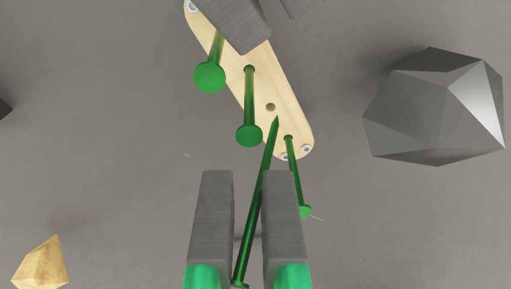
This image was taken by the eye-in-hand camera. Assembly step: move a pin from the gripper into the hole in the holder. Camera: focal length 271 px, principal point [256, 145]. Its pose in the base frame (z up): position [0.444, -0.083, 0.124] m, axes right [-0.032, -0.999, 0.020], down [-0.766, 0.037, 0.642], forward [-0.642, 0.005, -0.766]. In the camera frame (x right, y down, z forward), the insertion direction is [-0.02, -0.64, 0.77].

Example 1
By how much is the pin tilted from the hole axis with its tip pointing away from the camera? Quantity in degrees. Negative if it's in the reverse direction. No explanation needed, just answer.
-14
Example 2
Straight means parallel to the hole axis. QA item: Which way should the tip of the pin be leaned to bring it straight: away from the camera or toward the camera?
The tip should be leaned 14° away from the camera.
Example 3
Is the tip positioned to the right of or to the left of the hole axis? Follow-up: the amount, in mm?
Right, 2 mm
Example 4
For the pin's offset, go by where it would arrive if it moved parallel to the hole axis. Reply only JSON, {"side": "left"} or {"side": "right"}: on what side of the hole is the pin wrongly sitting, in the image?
{"side": "right"}
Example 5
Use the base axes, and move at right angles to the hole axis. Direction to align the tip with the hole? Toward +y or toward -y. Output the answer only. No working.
+y
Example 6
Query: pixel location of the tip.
[277, 115]
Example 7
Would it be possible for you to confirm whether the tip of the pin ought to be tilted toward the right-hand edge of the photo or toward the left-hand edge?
It ought to be tilted toward the left-hand edge.
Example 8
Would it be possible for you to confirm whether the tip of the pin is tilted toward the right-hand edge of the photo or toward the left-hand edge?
It is tilted toward the right-hand edge.
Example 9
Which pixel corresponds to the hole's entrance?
[270, 107]
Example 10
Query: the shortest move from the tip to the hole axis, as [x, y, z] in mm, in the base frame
[-0.1, 2.5, 0.0]
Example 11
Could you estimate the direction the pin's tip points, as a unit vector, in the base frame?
[0.27, -0.25, -0.93]
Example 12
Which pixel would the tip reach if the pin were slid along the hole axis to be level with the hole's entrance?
[276, 106]
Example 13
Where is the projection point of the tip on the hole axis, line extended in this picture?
[271, 115]
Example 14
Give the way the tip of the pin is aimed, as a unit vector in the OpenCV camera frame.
[0.22, -0.81, 0.54]
